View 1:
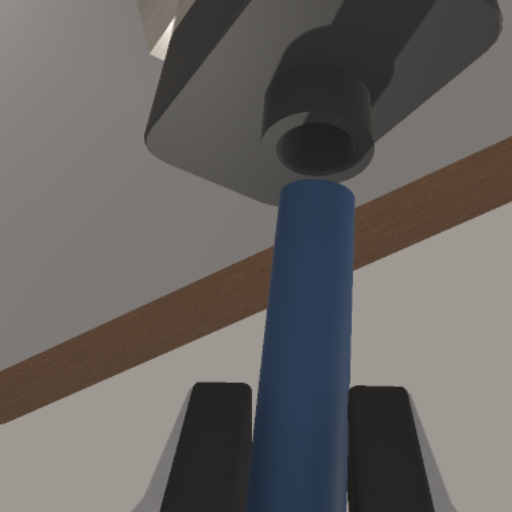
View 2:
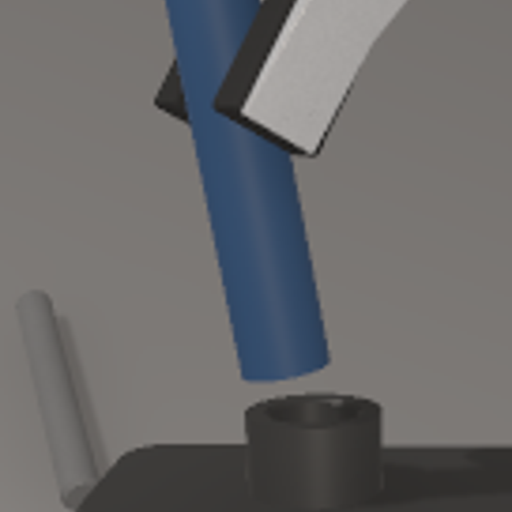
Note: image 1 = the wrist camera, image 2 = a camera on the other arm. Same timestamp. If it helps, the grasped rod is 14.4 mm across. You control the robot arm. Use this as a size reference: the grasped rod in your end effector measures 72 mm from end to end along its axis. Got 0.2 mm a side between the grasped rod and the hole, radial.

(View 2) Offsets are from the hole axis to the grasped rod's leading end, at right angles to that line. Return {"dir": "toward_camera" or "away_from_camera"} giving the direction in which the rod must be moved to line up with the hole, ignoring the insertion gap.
{"dir": "away_from_camera"}
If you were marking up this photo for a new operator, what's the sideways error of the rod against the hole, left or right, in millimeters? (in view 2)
Left, 4 mm
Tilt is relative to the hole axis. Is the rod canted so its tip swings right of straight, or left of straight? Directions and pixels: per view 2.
Right
